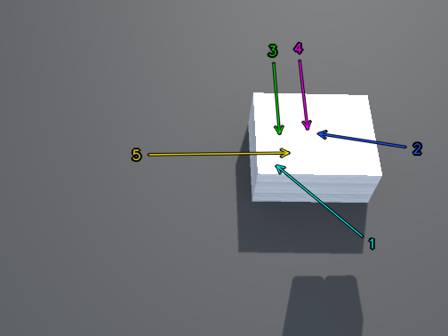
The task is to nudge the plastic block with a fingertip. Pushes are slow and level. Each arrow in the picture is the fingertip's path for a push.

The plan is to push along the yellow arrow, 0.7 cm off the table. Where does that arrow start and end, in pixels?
From (148, 154) to (288, 152)

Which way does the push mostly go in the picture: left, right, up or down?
right

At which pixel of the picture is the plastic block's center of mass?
(310, 147)

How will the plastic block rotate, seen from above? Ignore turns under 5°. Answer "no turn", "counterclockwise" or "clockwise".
no turn
